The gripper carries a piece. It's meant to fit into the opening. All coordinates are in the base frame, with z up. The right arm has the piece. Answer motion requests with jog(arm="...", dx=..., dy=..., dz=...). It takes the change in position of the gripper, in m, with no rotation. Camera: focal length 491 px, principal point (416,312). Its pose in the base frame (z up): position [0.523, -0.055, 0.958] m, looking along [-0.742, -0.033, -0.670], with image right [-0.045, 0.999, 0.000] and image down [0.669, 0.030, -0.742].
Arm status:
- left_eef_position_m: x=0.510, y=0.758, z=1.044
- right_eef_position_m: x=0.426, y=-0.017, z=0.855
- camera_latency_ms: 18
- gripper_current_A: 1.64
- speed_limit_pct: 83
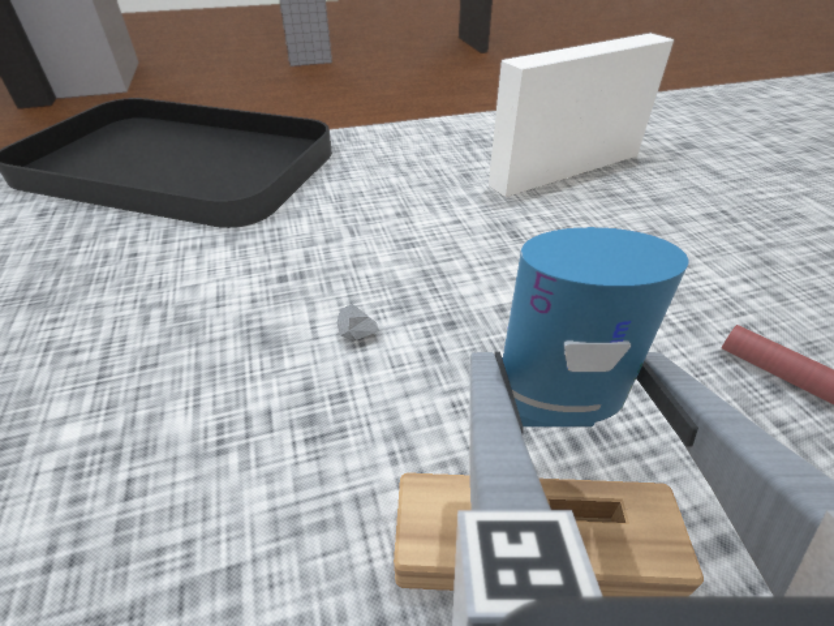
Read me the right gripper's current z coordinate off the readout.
0.855
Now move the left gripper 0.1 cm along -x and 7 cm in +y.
jog(arm="left", dx=-0.001, dy=0.070, dz=0.000)
